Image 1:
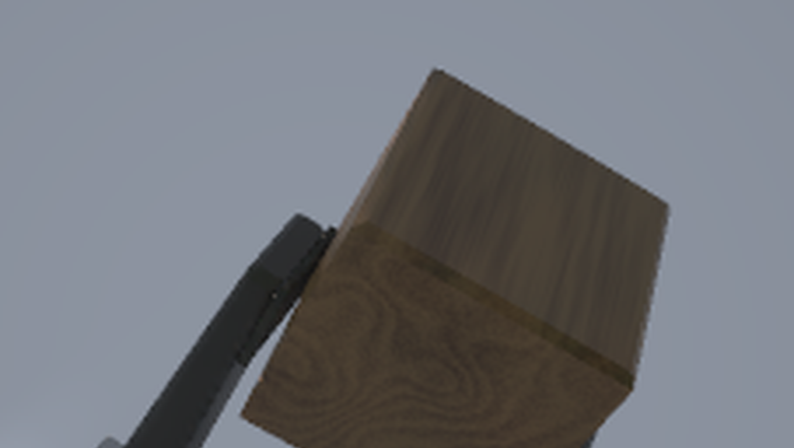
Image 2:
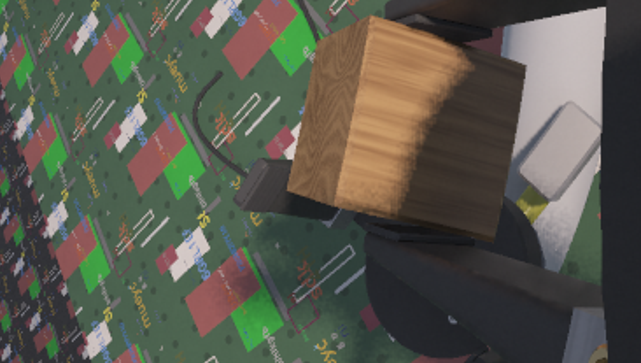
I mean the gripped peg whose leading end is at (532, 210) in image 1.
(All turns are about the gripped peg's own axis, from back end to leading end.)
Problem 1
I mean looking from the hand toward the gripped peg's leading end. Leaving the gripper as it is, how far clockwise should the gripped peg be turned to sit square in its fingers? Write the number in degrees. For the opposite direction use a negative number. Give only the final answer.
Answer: -6.9
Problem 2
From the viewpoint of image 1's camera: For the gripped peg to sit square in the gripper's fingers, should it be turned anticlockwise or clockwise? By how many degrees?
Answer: clockwise, 6.9°
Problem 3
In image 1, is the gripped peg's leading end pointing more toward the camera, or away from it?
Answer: toward
